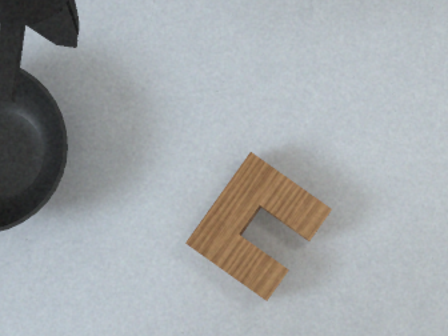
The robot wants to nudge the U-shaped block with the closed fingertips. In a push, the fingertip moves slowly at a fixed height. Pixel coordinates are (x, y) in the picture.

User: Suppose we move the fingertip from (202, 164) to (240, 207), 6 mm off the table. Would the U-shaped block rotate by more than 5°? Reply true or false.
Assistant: false
